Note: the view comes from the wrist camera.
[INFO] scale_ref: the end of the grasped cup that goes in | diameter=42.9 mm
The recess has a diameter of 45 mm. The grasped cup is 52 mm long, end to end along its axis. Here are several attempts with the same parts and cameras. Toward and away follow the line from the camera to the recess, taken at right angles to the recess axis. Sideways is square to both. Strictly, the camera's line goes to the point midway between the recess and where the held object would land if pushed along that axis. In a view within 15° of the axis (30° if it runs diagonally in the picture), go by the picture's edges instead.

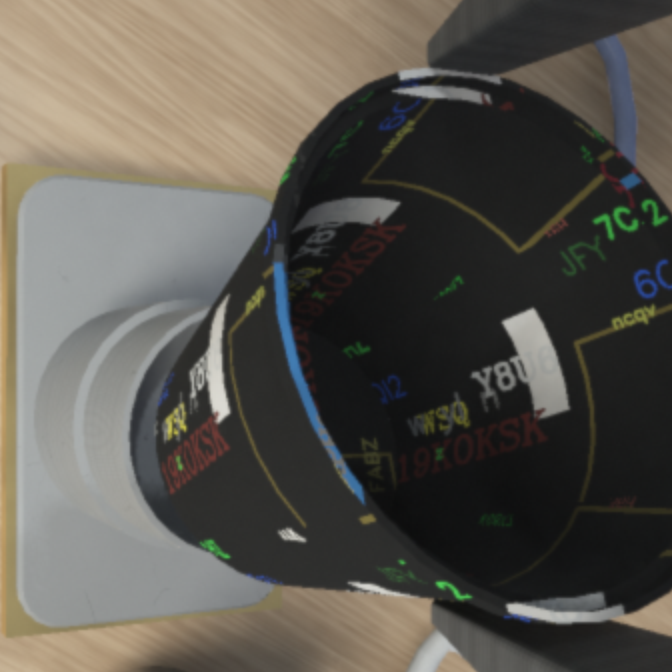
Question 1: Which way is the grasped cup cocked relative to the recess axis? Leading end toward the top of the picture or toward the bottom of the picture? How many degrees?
down, 19°
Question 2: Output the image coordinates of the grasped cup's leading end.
[283, 446]
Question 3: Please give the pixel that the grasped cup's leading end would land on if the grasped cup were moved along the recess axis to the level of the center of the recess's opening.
[214, 434]
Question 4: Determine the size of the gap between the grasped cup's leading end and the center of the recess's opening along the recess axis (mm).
24.6 mm

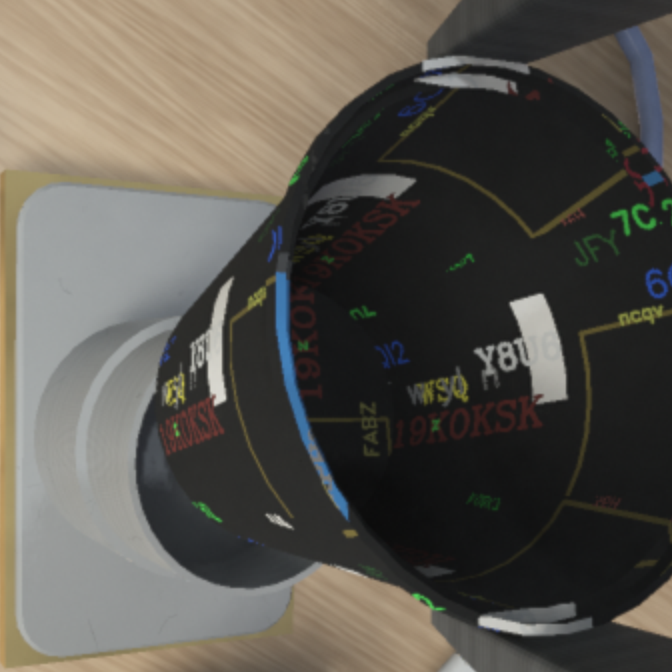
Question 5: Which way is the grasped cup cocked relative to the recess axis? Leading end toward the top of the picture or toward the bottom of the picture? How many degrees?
down, 11°
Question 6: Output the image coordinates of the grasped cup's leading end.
[281, 408]
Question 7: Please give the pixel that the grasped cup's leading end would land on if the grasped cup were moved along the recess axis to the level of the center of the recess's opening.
[242, 404]
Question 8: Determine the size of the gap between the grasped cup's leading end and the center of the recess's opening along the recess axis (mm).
13.1 mm

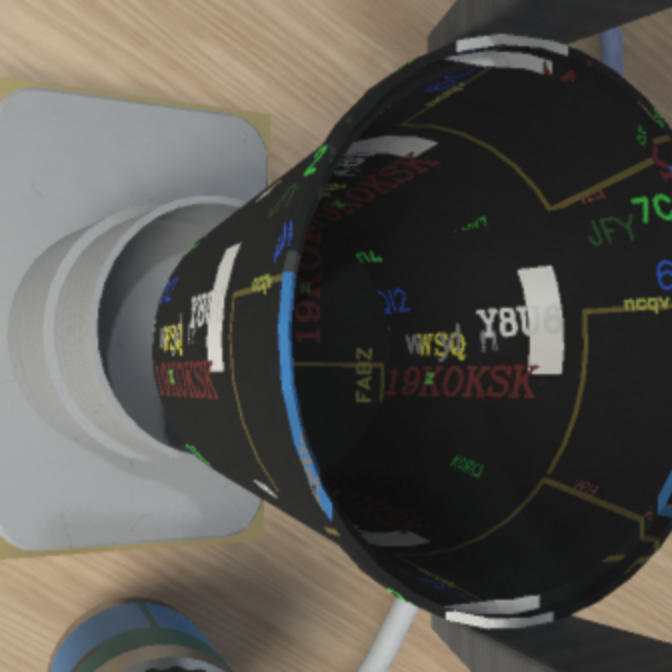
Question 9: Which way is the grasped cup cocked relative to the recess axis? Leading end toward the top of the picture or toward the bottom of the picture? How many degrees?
down, 1°
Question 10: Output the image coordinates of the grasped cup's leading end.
[278, 351]
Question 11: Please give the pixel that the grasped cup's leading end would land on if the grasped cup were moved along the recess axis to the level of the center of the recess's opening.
[216, 352]
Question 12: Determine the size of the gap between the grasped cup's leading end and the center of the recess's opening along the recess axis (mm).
21.9 mm

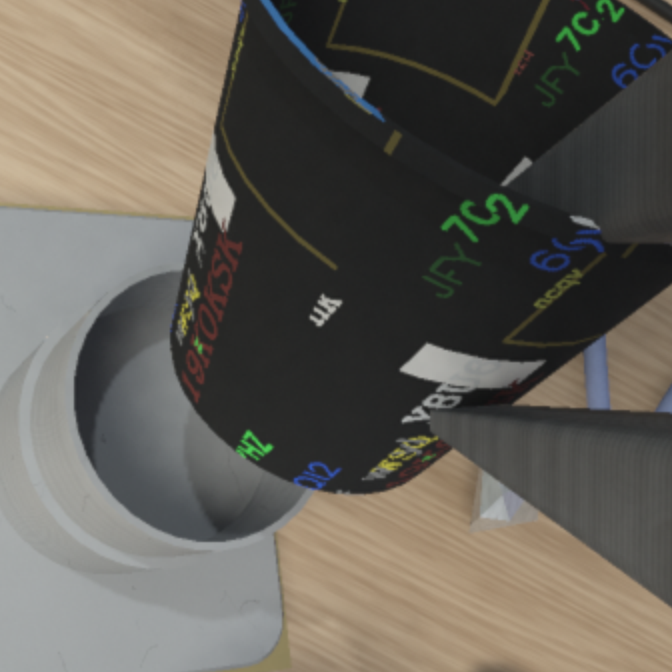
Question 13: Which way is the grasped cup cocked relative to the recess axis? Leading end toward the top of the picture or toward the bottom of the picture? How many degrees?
down, 25°
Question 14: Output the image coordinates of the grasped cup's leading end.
[309, 371]
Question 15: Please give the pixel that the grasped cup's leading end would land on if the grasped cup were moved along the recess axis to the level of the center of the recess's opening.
[248, 398]
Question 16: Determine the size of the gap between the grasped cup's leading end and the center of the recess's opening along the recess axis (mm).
19.3 mm

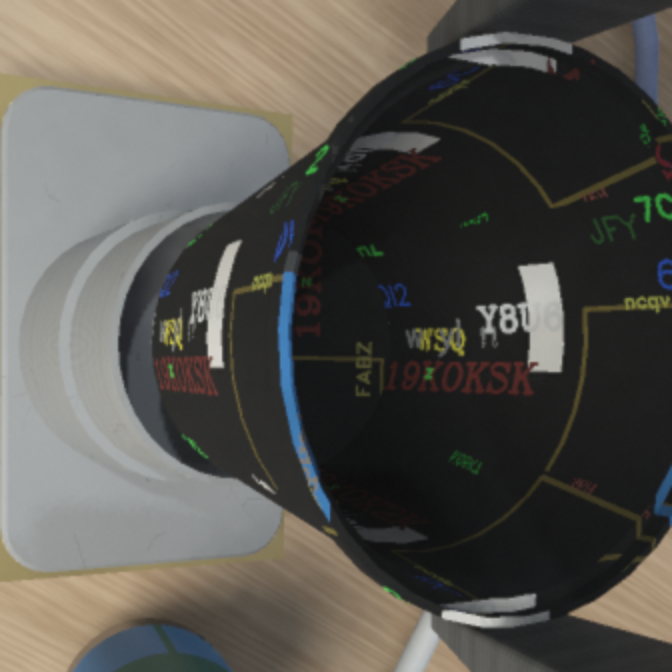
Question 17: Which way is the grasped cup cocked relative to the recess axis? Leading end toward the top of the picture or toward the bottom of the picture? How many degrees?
0°
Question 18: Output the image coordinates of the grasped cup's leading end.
[278, 344]
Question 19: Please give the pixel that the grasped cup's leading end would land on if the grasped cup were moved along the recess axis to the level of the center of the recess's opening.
[243, 345]
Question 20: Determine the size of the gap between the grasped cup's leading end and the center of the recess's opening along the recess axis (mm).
11.6 mm

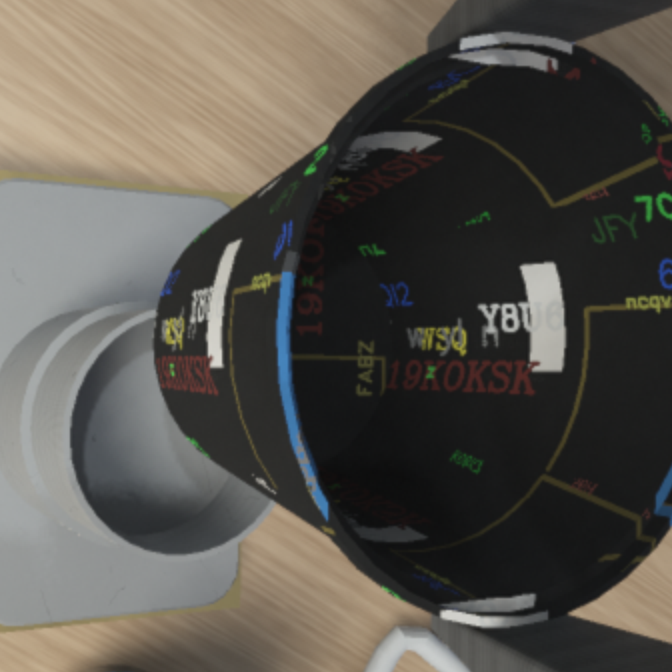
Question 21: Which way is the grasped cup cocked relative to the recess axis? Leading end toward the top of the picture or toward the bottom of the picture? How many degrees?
0°
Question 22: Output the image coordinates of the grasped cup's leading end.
[280, 343]
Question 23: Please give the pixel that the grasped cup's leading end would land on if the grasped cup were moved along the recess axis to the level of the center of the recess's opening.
[202, 346]
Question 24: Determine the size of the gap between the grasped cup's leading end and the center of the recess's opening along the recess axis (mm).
28.3 mm

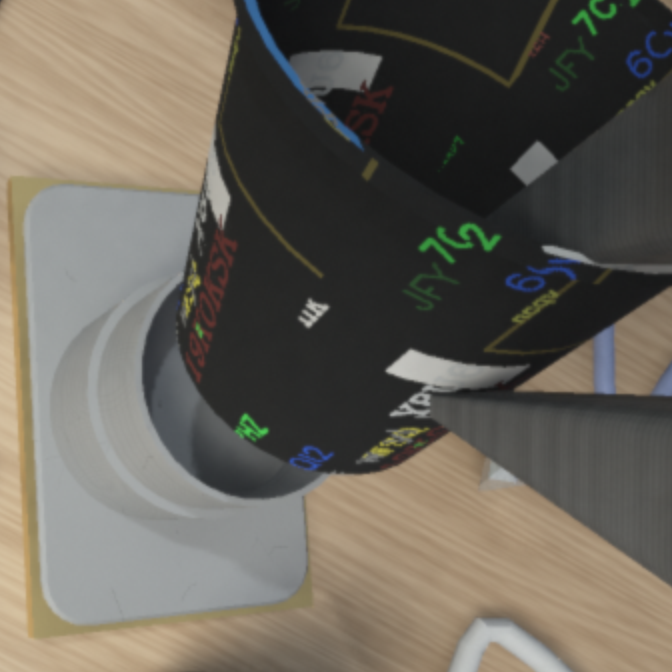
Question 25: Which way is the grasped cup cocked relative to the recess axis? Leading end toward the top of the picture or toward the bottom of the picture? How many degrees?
down, 25°
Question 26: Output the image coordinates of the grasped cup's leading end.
[313, 349]
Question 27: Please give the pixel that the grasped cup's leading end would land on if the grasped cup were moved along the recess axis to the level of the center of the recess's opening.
[220, 381]
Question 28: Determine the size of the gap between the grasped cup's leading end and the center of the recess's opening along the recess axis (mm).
32.8 mm

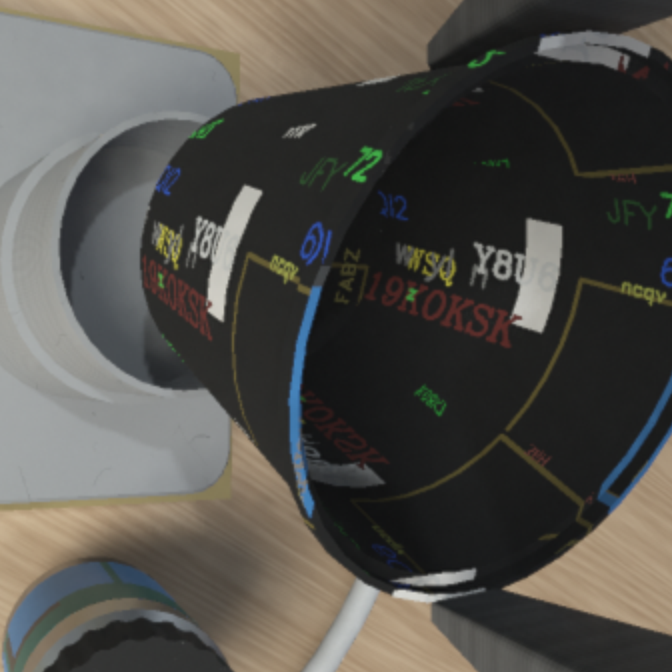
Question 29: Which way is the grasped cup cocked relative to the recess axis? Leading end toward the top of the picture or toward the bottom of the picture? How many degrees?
up, 18°
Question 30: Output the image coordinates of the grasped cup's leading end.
[268, 245]
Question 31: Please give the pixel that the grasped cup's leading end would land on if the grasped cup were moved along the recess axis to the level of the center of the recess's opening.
[210, 258]
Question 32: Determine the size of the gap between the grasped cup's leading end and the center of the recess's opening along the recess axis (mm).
18.4 mm
